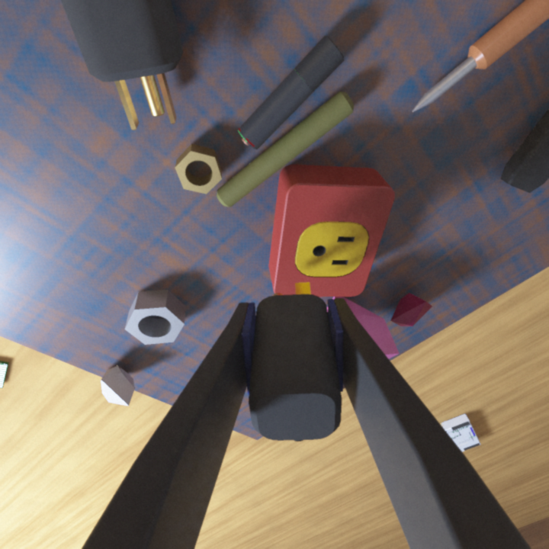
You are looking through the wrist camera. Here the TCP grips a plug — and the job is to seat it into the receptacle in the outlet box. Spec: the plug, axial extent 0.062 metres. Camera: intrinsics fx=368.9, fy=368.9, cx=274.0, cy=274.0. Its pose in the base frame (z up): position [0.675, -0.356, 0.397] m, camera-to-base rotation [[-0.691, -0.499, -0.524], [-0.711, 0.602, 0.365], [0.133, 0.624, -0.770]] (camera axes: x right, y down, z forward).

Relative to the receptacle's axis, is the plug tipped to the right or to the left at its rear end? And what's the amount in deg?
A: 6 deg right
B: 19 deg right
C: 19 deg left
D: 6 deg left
D

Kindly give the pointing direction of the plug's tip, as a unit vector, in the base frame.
[-0.17, -0.04, -0.98]

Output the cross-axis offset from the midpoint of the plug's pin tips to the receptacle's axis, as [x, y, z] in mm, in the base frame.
[-3.2, -24.7, 0.0]

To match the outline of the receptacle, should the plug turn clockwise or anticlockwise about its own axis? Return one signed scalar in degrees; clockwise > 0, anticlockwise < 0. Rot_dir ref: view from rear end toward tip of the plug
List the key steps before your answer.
Across its tip, its midline runs from (272, 296) to (309, 294)
Matched to the receptacle, that would run from (272, 294) to (309, 297)
So it's rolled about 10° anticlockwise
Answer: 10

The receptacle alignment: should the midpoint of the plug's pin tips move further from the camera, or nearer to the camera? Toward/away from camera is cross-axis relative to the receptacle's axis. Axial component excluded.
Nearer

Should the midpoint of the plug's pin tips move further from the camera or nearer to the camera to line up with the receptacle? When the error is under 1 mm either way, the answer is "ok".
Nearer

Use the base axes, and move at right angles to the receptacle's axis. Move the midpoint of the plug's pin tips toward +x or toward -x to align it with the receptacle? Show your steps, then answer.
Move to the right ≈ 23.5 mm, along [-0.44, -0.90, 0.00]
Move further from the camera ≈ -8.1 mm, along [-0.90, 0.44, 0.00]
x: 23.5 × -0.44 + -8.1 × -0.9 = -3.0 mm
Answer: -x

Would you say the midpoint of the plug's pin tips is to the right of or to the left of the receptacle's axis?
Left

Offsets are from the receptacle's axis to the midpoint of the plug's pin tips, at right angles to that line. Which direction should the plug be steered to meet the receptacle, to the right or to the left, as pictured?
It should be steered to the right.

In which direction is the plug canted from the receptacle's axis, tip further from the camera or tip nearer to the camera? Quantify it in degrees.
8 deg further

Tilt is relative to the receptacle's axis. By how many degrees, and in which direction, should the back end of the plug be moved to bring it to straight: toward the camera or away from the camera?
8°, away from the camera
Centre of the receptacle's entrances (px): (331, 251)
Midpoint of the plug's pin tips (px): (291, 295)
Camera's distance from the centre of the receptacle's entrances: 16.8 cm
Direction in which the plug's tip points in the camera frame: [0.02, -0.55, 0.83]
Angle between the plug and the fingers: 13 deg
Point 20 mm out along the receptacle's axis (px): (344, 279)
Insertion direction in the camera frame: [-0.13, -0.62, 0.77]
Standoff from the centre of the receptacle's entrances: 10.7 mm
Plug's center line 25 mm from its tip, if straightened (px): (301, 338)
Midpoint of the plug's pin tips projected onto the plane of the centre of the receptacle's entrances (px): (287, 280)
